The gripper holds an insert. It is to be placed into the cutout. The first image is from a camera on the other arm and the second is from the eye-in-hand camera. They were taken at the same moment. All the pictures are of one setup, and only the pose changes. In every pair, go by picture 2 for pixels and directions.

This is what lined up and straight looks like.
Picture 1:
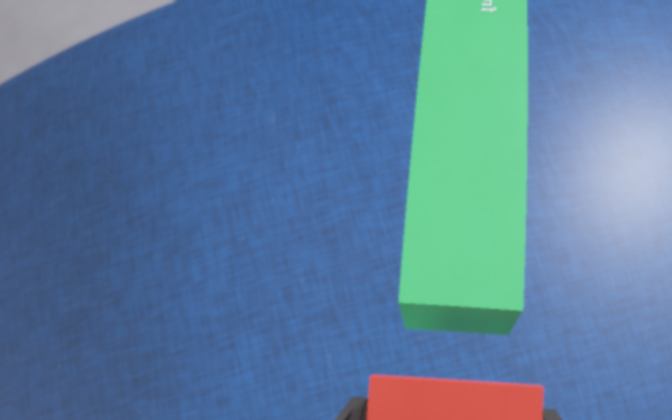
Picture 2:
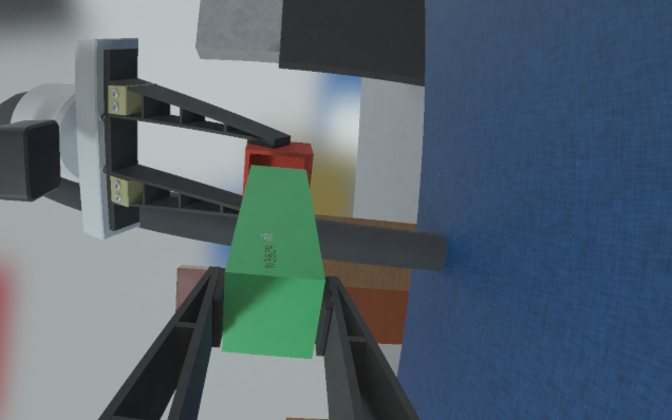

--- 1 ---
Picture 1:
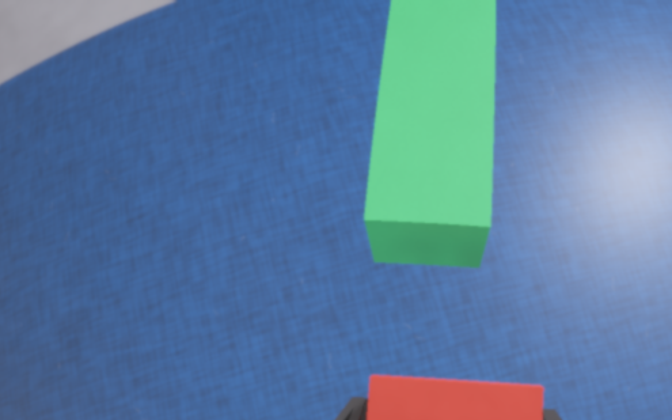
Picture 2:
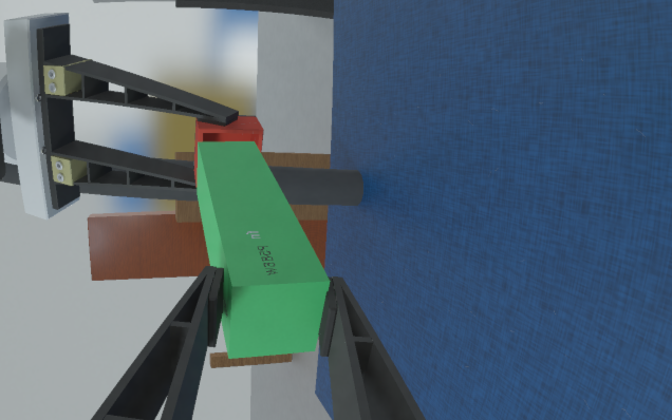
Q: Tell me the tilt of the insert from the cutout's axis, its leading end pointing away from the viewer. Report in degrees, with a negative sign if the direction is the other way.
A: 0
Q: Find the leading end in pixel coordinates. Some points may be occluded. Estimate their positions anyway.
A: [225, 167]
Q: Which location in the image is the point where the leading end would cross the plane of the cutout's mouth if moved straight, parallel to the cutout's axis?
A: [218, 144]
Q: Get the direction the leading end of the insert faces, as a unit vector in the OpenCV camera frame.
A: [-0.18, -0.59, 0.79]

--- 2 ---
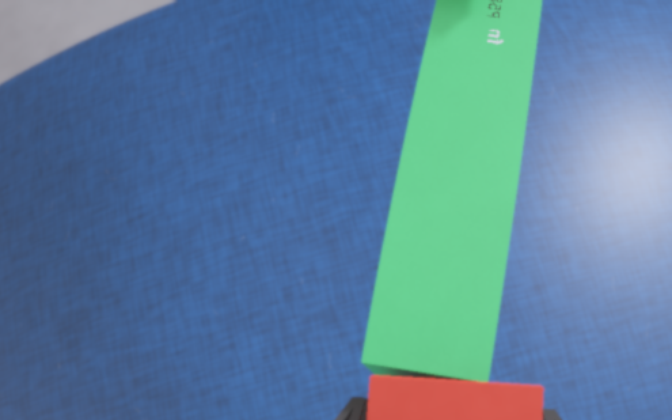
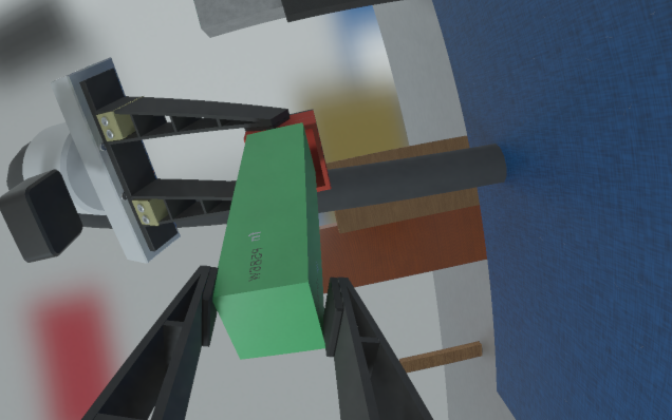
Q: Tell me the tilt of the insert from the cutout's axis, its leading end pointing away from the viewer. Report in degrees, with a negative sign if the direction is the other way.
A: -6
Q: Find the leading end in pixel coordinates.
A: [281, 153]
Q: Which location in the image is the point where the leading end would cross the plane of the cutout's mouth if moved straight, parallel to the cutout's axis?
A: [281, 152]
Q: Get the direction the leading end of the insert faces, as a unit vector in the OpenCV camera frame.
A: [0.08, -0.65, 0.75]

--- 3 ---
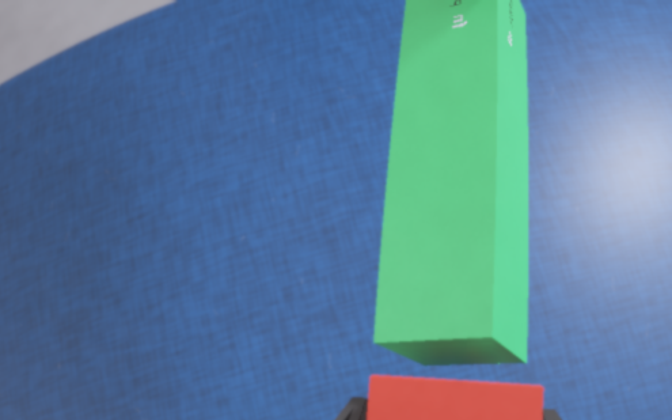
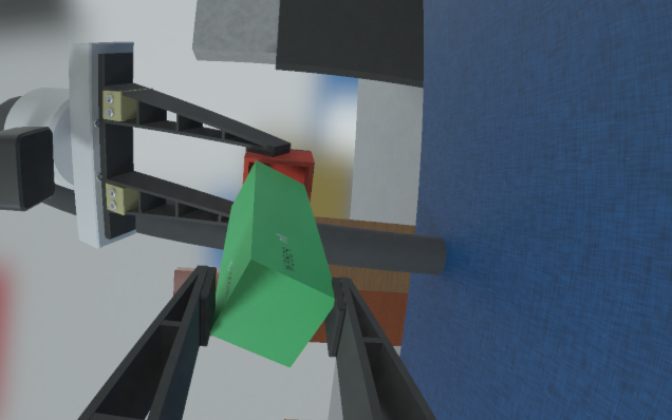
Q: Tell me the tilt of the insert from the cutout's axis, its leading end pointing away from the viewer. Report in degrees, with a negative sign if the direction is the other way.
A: 1
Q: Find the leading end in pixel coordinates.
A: [267, 195]
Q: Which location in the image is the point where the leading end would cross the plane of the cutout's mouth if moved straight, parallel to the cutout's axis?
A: [268, 190]
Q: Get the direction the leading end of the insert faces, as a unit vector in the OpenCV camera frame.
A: [0.02, -0.47, 0.88]

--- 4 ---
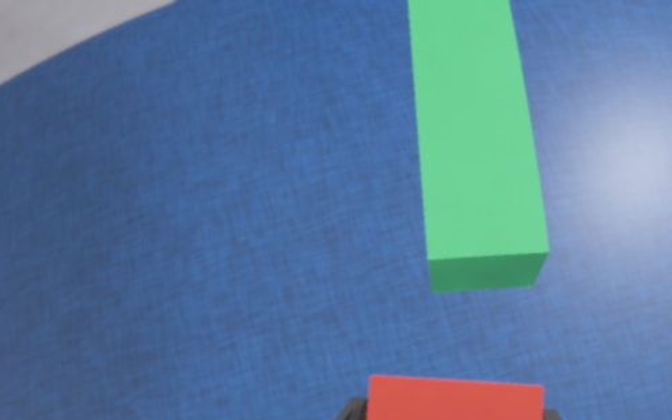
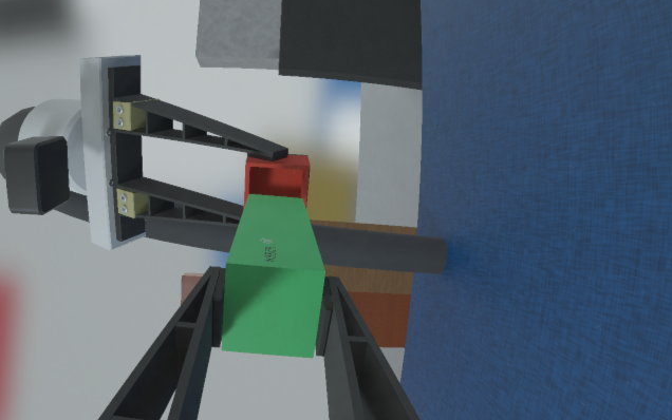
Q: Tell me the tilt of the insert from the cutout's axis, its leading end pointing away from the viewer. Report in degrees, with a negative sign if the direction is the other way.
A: 8
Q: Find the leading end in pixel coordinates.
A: [273, 222]
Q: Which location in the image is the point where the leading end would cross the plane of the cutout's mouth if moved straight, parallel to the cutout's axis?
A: [274, 204]
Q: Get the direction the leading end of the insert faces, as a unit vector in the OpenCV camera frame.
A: [0.05, -0.35, 0.94]

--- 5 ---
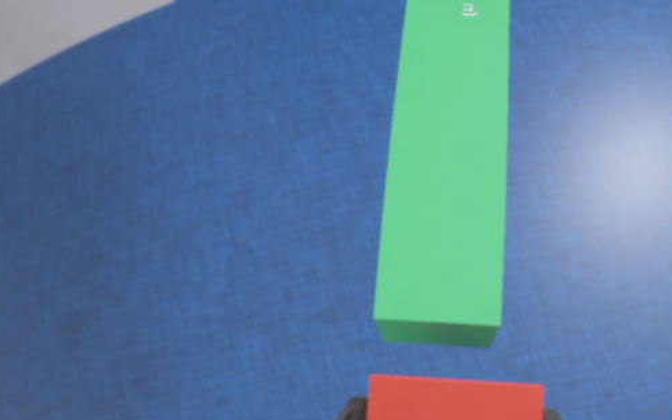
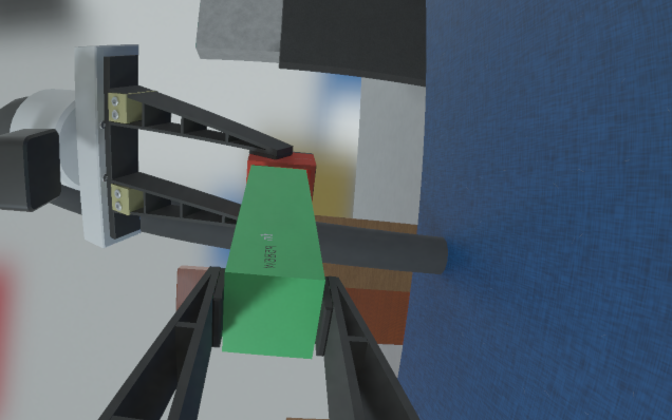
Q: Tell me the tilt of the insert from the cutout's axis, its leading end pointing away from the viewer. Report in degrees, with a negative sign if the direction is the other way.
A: 0
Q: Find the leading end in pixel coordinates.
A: [276, 193]
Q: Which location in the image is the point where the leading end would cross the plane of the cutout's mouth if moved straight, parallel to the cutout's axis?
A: [276, 185]
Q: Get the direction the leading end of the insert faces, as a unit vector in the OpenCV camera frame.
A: [0.06, -0.48, 0.87]
